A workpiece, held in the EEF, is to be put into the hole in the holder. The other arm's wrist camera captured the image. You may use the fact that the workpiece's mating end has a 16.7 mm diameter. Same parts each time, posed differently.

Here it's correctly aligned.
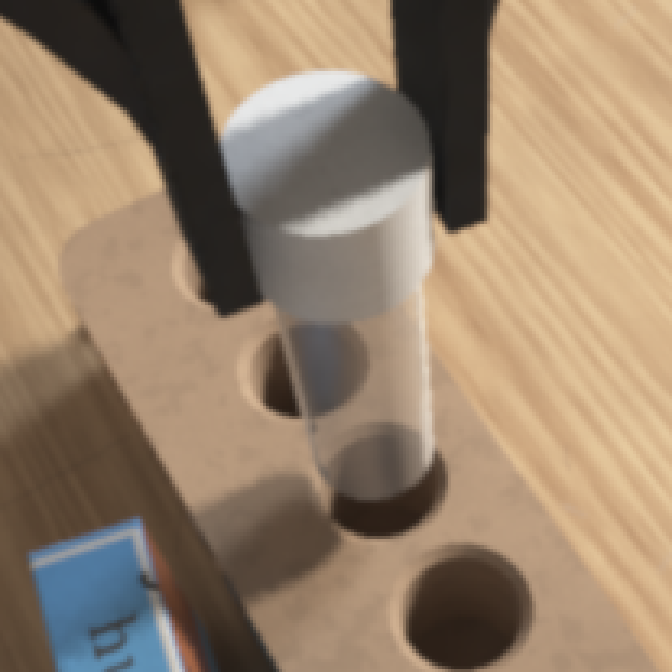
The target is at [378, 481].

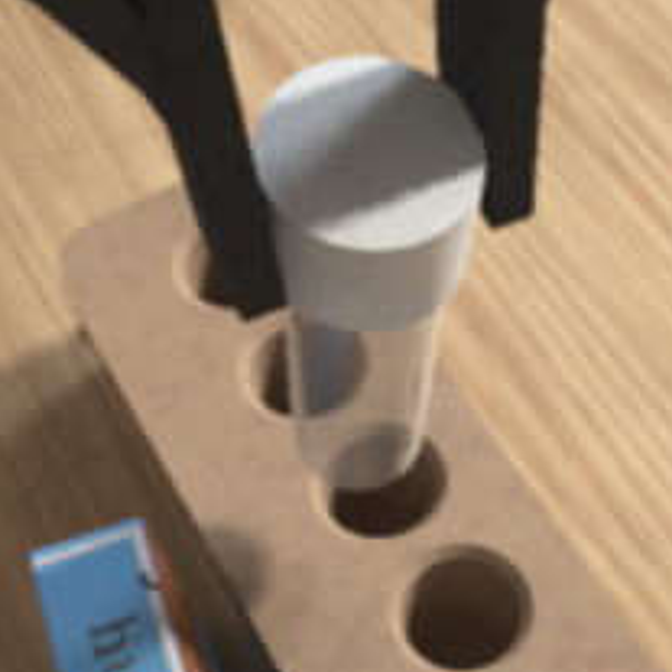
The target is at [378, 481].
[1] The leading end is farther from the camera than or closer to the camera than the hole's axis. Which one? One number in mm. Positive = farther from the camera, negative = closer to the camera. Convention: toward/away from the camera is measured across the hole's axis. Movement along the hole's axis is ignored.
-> -2
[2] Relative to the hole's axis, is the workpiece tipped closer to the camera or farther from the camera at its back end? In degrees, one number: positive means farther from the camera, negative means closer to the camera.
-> -6
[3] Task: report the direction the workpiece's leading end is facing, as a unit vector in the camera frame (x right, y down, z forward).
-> [-0.11, 0.34, 0.93]

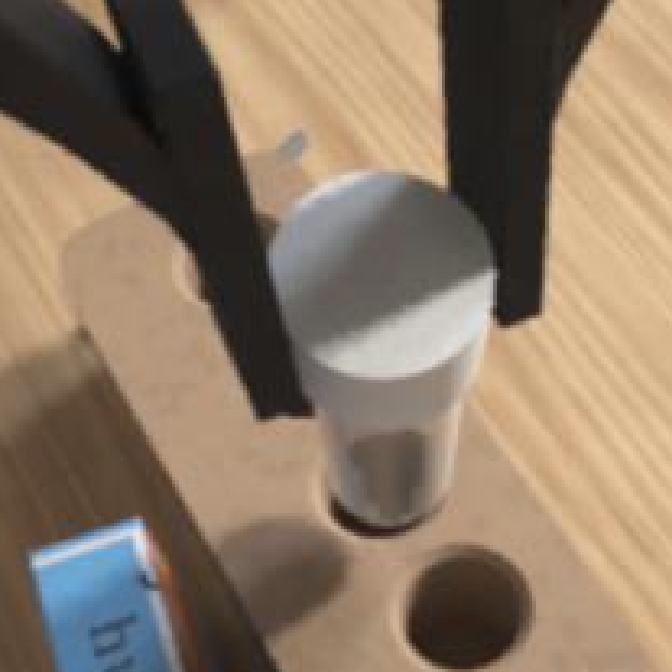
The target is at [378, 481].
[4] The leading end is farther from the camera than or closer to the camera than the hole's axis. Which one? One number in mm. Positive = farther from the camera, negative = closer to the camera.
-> -5
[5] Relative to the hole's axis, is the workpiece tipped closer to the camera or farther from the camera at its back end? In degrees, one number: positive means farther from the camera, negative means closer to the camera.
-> -11
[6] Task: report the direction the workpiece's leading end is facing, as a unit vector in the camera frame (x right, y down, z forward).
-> [-0.05, 0.24, 0.97]

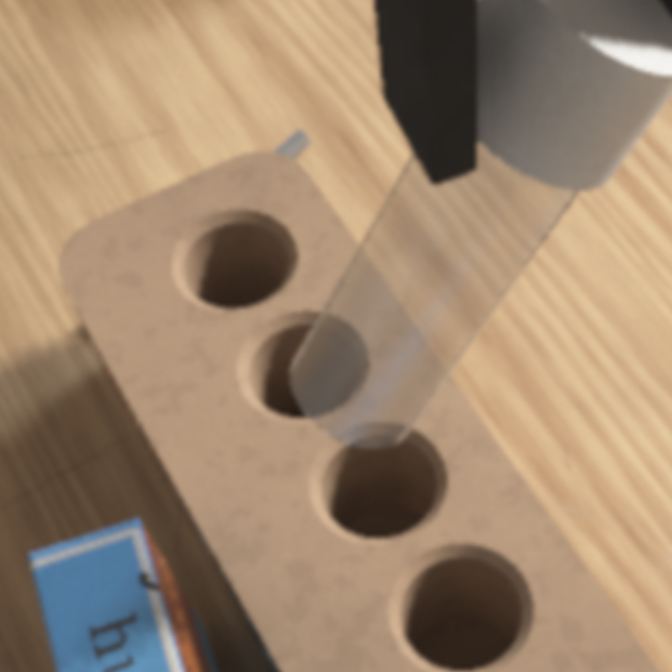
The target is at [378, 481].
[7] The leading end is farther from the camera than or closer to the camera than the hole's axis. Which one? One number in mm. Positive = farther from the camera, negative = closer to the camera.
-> -2
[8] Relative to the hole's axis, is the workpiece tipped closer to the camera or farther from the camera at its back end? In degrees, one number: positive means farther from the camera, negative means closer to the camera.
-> 8
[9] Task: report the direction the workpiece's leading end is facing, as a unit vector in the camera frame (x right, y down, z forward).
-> [-0.47, 0.55, 0.69]

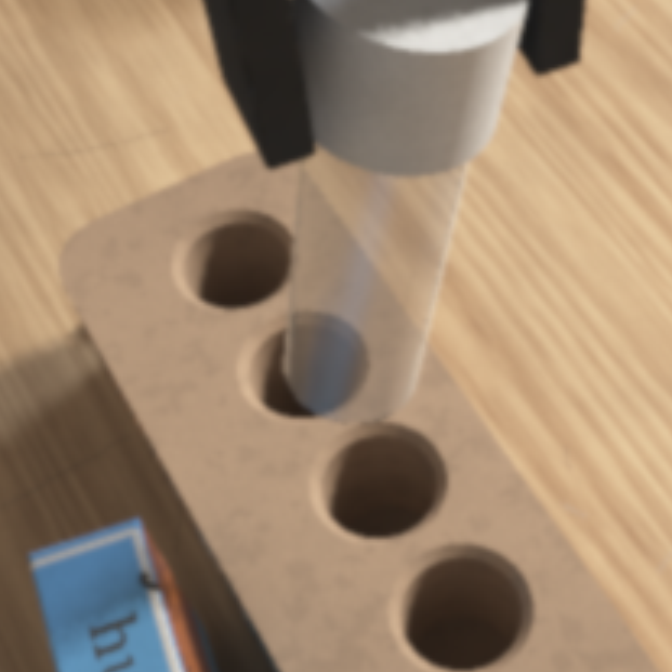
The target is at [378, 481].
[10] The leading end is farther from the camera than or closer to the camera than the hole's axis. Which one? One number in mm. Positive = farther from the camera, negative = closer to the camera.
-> 2
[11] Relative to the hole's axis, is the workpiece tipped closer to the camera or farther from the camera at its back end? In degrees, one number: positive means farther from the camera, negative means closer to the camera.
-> 2
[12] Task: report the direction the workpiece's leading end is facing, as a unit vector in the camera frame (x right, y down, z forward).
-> [-0.18, 0.47, 0.87]

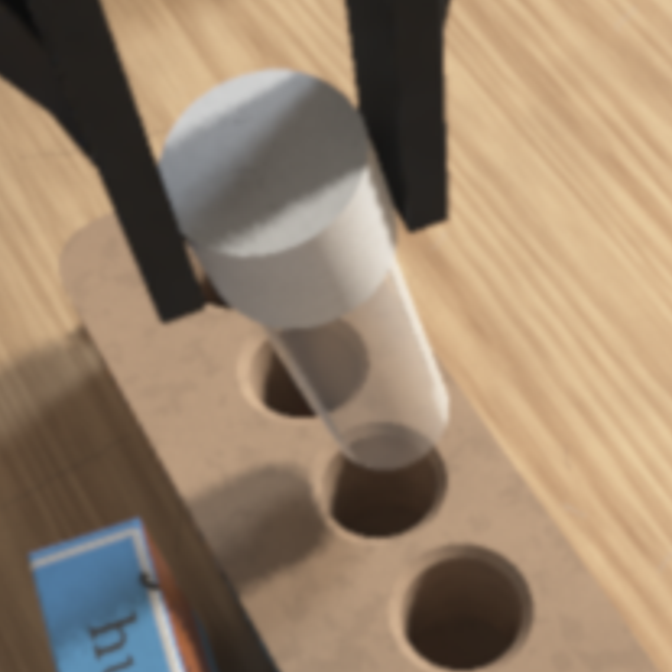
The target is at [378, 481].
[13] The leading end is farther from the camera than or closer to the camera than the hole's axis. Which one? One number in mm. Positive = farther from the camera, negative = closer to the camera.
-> 3
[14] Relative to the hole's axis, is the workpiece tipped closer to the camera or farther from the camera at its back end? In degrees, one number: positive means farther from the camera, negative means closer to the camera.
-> -5
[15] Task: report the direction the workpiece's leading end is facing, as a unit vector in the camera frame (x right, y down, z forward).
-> [0.14, 0.31, 0.94]

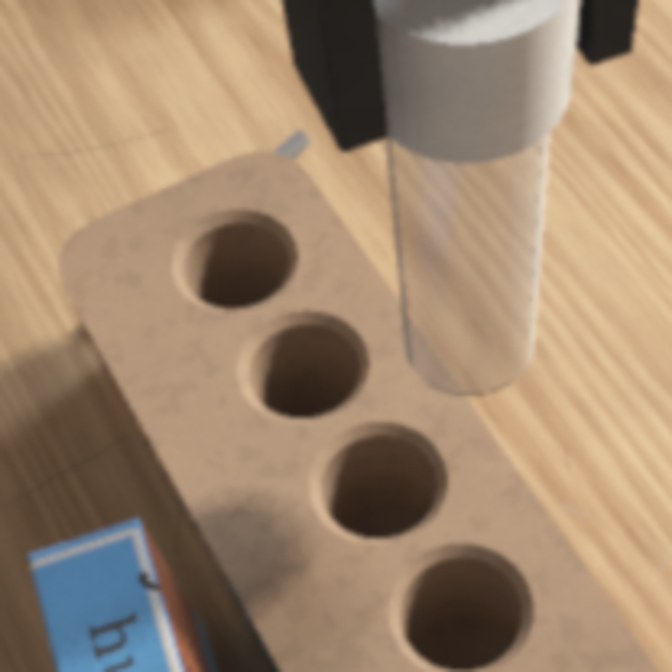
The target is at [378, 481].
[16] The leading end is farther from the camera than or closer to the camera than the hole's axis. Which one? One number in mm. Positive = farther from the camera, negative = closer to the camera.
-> 5
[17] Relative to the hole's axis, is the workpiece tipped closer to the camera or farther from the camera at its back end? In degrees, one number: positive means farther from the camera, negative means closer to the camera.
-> 0
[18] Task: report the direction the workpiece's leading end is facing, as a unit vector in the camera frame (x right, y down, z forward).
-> [0.00, 0.42, 0.91]

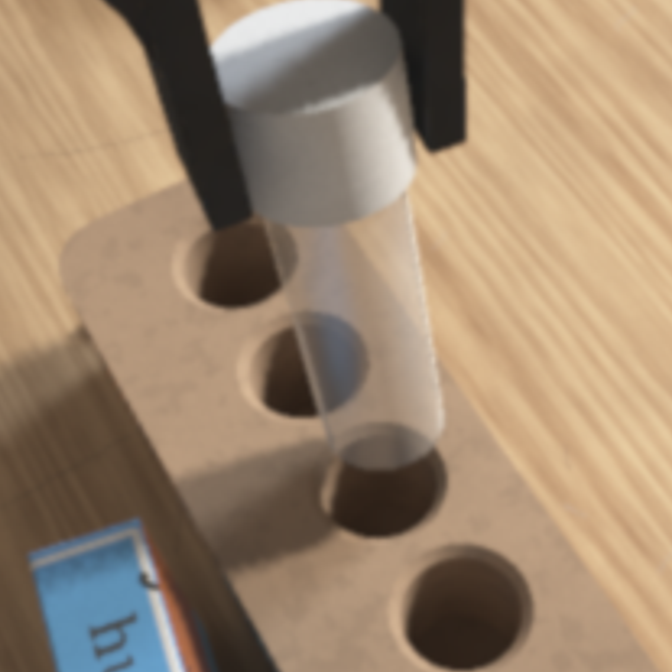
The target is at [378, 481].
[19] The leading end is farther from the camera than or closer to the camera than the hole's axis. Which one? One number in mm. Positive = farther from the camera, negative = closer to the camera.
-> 4
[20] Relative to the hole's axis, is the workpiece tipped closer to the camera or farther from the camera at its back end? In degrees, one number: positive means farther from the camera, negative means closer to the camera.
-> 11
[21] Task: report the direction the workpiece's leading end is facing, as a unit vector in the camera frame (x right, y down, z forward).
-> [0.08, 0.57, 0.81]
